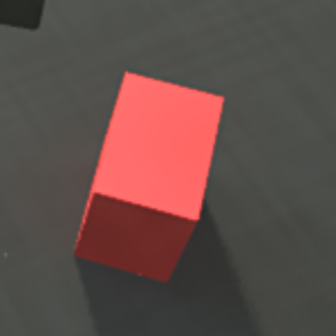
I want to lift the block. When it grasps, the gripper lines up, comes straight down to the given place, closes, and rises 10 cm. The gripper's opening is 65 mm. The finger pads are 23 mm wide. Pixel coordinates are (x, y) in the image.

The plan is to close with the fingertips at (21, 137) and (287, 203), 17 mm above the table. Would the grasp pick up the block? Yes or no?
Yes
